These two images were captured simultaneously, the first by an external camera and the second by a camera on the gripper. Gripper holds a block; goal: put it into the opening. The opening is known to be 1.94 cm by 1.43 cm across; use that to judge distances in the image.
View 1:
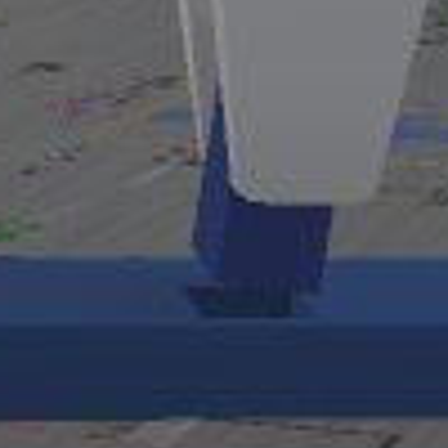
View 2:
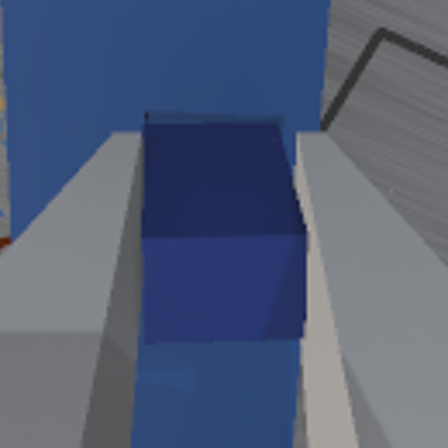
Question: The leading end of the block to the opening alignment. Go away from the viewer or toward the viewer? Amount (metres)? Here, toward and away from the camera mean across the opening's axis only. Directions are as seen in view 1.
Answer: 0.0004 m toward

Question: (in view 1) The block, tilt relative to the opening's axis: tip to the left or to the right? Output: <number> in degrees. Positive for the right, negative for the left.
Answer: -7.8

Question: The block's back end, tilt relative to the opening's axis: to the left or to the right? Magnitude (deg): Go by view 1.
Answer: 7.8° right

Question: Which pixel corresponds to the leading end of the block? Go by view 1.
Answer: (253, 270)

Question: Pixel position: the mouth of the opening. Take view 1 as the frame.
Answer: (247, 301)

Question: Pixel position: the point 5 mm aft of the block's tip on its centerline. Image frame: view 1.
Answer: (260, 231)

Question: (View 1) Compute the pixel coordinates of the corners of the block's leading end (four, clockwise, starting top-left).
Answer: (190, 246), (291, 259), (318, 295), (214, 282)

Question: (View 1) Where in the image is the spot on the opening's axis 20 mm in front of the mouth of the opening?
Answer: (251, 142)

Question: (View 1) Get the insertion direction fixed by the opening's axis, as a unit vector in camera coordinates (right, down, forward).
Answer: [-0.03, 0.96, 0.29]

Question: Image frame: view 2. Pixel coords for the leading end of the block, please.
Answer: (210, 167)

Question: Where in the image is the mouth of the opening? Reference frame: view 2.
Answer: (212, 158)

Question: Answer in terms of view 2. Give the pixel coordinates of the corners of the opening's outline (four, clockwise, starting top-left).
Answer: (144, 111), (284, 116), (278, 203), (143, 199)

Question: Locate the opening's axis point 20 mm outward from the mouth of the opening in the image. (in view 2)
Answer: (211, 236)

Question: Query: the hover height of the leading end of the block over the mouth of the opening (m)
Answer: 0.0038

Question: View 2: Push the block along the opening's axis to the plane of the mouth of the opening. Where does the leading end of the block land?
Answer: (210, 153)

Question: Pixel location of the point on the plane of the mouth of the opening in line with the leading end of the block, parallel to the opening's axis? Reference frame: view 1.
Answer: (253, 300)
